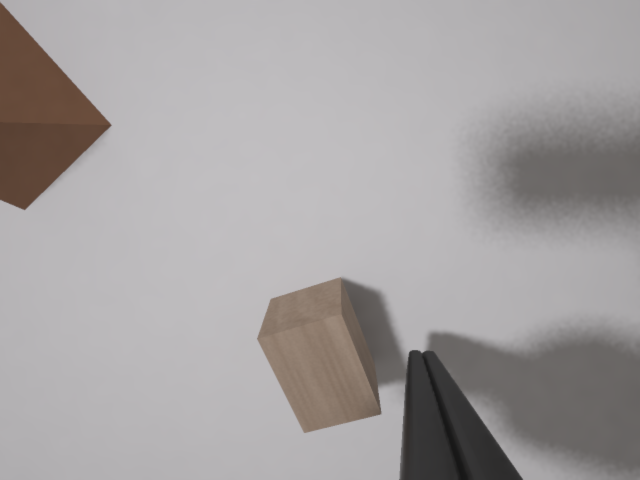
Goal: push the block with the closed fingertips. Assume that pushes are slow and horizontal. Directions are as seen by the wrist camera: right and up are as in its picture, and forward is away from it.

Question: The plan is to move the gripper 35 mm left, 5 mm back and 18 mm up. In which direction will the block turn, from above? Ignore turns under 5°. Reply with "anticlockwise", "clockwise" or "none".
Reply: anticlockwise
